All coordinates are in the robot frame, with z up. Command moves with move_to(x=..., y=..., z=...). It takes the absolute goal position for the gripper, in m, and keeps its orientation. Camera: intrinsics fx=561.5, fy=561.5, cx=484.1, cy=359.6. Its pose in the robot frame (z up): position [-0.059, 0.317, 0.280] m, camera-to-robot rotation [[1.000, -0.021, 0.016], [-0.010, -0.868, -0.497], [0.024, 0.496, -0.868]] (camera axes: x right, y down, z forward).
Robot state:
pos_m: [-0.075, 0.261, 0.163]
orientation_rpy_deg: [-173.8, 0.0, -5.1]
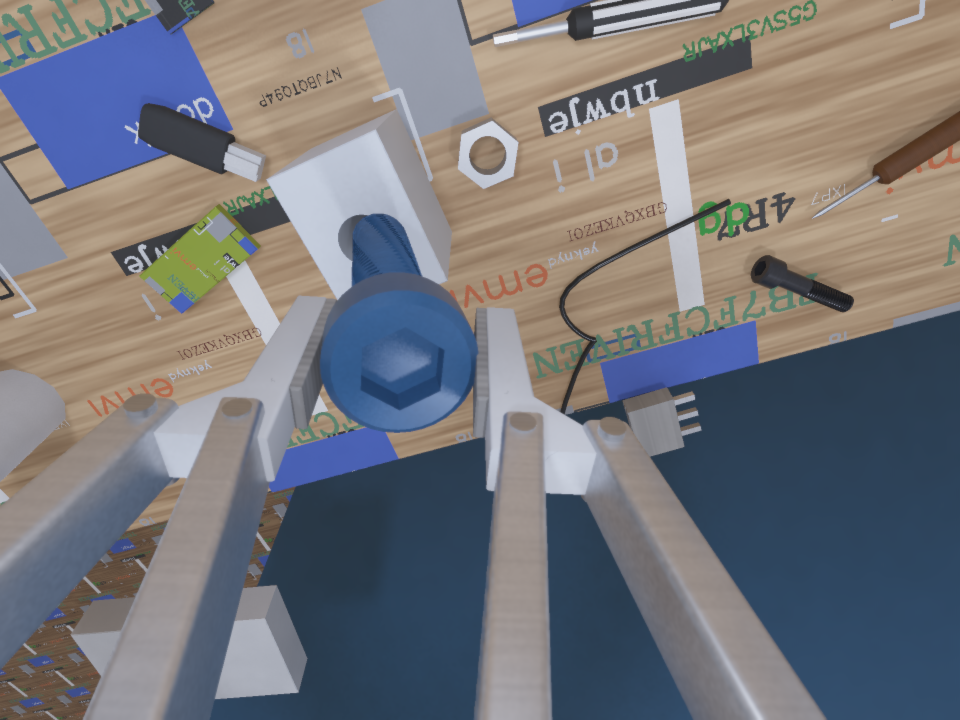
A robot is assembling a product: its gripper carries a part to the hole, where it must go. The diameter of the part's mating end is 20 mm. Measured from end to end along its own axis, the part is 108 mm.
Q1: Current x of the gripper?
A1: -0.075

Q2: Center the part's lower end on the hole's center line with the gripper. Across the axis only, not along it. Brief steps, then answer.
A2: Now at [-0.075, 0.261, 0.163]
Move by [-0.008, -0.004, 0.000]
x: -0.075 - 0.008 = -0.083
y: 0.261 - 0.004 = 0.257
z: 0.163 + 0.000 = 0.163
So: move_to(x=-0.083, y=0.257, z=0.163)
